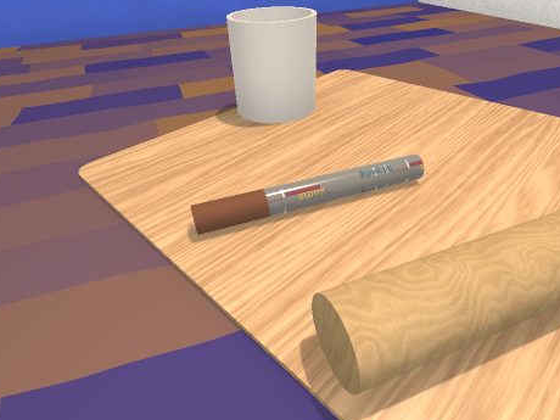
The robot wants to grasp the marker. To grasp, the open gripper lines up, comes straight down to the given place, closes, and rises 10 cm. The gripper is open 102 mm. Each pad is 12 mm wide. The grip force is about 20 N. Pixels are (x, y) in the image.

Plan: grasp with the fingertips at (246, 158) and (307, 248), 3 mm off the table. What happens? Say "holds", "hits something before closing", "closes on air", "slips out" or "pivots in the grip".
holds
